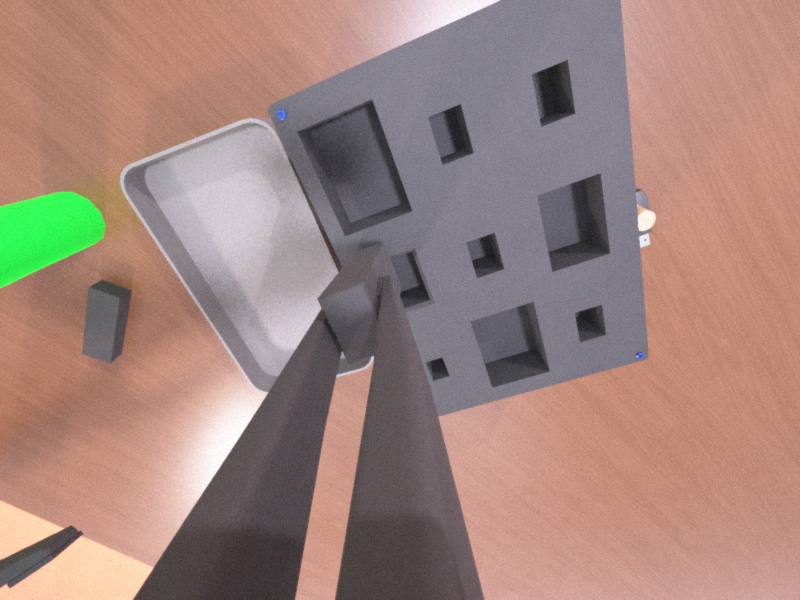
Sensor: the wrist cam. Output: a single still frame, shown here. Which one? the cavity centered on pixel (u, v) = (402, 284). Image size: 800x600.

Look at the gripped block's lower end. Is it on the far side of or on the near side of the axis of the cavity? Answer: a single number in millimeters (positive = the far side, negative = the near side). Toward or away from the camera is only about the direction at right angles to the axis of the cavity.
-9.7

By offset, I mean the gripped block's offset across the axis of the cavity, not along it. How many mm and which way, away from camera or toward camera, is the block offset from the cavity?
9.7 mm toward the camera.

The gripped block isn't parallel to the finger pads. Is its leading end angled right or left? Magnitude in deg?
left, 1 degree

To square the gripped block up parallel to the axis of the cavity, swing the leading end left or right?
left

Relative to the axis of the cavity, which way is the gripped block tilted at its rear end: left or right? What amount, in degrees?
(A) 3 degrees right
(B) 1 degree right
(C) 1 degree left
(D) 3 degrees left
D

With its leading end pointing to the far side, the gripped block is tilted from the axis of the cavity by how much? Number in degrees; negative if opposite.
+9

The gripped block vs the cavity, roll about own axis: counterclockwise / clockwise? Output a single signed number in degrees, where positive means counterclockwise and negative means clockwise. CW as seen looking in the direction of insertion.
+1
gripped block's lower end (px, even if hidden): [378, 269]
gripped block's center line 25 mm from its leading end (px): [373, 281]
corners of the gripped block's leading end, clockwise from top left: [356, 253], [382, 242], [399, 285], [374, 294]
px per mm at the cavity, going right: 1.8
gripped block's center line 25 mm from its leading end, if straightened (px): [375, 289]
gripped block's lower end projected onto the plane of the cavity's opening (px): [378, 266]
